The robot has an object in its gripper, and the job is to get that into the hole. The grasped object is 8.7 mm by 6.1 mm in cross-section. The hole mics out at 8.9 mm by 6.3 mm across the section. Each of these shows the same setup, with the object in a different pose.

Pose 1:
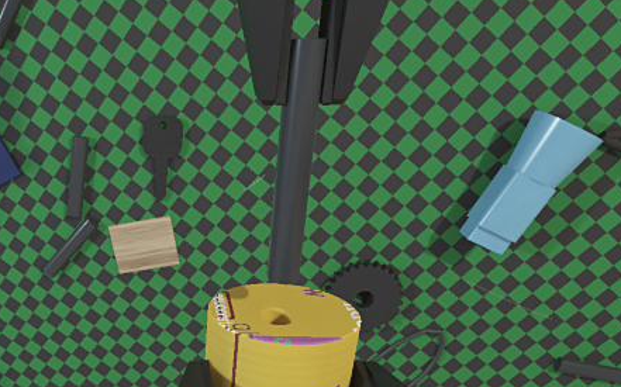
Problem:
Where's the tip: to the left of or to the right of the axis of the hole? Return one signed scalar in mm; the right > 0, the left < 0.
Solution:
0.3
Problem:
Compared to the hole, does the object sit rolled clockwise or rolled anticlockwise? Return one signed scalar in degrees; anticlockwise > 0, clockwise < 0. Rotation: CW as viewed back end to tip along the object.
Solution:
-2
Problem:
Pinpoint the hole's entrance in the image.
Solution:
[276, 316]

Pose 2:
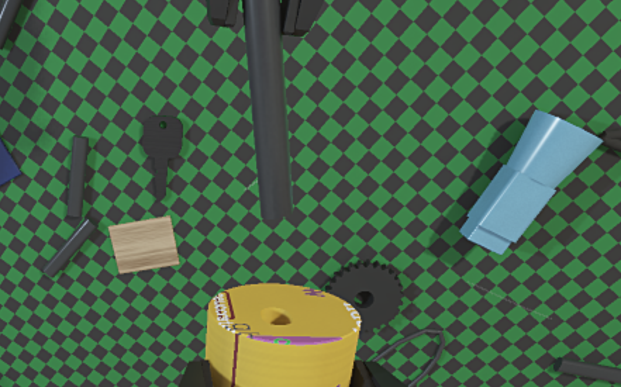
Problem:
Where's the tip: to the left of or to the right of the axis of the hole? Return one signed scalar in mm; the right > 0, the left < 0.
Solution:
-2.1
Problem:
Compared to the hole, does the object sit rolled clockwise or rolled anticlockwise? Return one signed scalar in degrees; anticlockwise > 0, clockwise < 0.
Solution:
-17
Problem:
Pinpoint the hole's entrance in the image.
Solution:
[276, 316]
